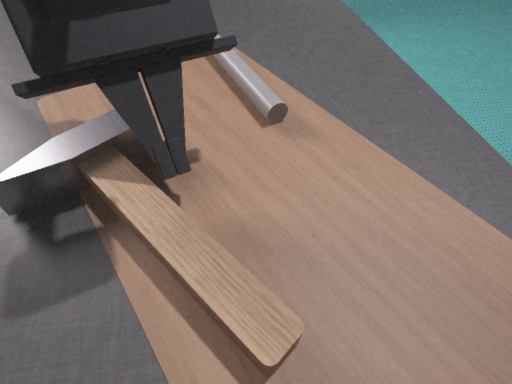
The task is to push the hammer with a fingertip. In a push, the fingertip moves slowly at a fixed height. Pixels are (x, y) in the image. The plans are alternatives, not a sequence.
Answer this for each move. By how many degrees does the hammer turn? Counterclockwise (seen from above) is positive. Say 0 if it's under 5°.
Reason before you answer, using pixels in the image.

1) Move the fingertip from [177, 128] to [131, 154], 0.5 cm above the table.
Center of mass: [101, 157]
Looking along the push, its line passes 0.2 cm left of the center of mass.
That leaves almost no lever to turn it.
Answer: 0

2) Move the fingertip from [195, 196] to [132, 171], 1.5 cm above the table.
Center of mass: [101, 157]
Looking along the push, its line passes 0.2 cm left of the center of mass.
The fingertip meets that side 71° from head-on, so it slides along it, and the force ends up left of the center of mass.
That turns it clockwise.
Answer: -13

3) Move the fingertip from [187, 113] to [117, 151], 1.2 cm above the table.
Center of mass: [101, 157]
The line of the push goes through the center of mass.
That leaves almost no lever to turn it.
Answer: 0
